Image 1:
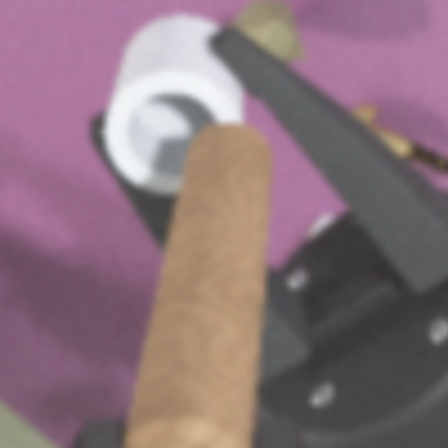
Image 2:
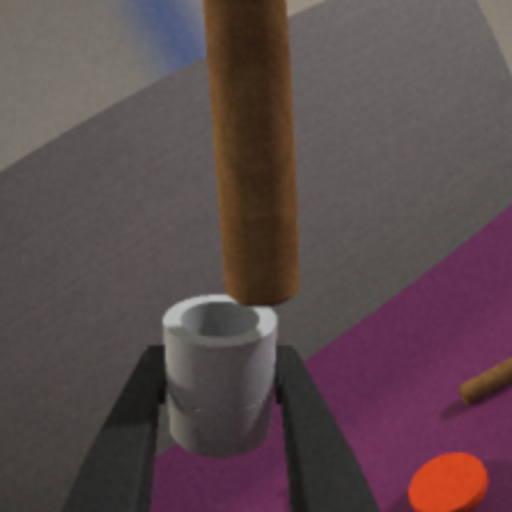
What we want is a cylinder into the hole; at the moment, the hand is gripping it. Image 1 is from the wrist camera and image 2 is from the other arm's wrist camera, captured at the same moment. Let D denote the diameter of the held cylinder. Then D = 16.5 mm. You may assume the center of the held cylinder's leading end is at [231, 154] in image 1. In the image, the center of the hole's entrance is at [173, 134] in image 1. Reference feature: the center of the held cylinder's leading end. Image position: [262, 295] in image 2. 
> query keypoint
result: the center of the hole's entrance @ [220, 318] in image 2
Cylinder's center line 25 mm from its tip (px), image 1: [221, 224]
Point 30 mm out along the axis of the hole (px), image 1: [163, 209]
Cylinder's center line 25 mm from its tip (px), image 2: [256, 185]
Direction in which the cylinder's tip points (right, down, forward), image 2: [0.07, 0.94, 0.33]
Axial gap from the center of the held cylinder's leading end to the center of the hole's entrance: 9.2 mm
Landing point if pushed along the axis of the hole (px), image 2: [261, 331]
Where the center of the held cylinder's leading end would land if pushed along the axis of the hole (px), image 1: [231, 134]
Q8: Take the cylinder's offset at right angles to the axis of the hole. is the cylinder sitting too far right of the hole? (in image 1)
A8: yes
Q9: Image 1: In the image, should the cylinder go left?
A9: Yes
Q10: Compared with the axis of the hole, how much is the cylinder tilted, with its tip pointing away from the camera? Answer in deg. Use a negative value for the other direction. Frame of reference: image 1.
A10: -2
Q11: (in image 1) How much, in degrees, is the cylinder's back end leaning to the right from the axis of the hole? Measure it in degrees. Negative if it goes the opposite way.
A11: -3
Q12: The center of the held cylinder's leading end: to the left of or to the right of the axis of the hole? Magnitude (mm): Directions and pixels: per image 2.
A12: 9.8 mm right
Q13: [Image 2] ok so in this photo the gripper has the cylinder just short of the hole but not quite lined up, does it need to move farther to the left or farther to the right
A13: farther to the left
